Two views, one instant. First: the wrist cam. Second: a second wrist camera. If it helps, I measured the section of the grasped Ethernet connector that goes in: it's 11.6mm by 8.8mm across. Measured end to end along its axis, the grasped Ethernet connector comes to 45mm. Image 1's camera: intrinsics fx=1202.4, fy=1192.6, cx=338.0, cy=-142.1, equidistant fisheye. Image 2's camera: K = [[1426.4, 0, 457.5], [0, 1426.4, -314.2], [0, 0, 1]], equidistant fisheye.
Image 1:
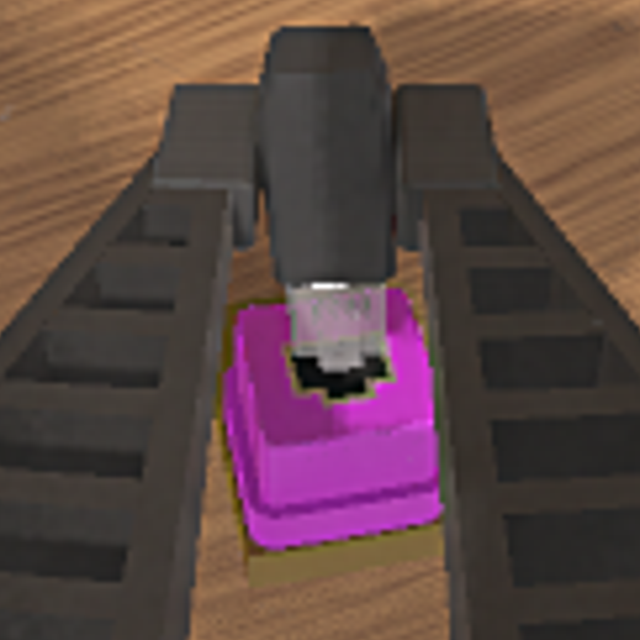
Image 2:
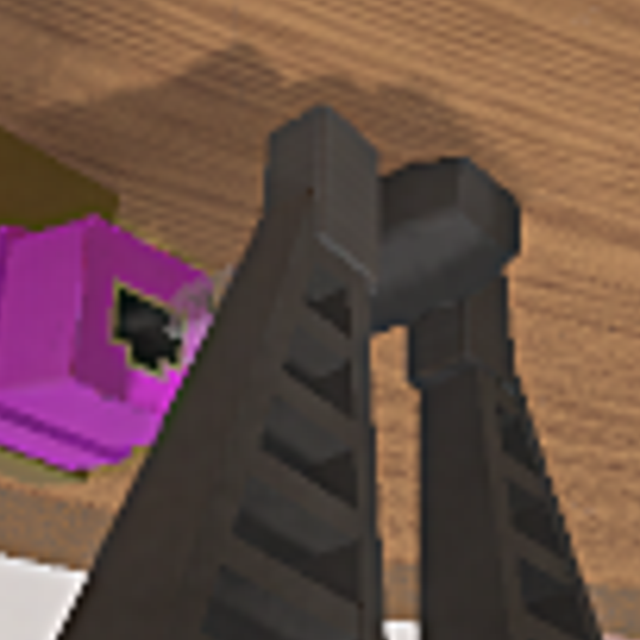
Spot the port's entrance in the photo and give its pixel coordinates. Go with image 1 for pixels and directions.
(338, 363)

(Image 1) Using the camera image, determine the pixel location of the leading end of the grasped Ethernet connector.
(341, 337)

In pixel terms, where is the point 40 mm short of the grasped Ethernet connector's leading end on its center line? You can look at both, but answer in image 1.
(323, 87)

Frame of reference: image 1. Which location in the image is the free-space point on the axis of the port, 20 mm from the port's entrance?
(346, 270)

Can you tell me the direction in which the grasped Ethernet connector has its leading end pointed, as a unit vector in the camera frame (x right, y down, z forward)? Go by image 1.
[0.05, 0.91, 0.42]

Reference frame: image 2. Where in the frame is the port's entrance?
(148, 327)

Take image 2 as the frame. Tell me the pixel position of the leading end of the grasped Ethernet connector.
(203, 335)

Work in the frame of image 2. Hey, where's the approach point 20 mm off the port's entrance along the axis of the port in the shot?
(265, 298)

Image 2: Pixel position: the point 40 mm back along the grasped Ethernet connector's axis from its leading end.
(454, 222)

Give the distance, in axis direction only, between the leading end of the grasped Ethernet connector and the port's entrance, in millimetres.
11.0 mm

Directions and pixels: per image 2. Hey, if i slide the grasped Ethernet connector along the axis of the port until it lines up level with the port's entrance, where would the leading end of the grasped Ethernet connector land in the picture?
(141, 349)

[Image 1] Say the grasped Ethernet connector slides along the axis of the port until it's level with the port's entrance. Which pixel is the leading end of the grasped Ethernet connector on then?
(337, 385)

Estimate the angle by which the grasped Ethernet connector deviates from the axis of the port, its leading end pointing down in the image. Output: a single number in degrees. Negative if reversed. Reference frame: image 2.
7

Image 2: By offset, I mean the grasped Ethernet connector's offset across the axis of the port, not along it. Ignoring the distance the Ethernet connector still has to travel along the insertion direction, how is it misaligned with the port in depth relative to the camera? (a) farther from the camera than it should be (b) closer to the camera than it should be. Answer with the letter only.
b

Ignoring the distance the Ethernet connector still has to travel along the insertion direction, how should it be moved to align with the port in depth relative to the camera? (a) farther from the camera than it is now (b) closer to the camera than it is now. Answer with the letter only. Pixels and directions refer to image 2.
a

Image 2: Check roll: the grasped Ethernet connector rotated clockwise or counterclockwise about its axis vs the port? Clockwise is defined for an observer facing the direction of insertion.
Clockwise
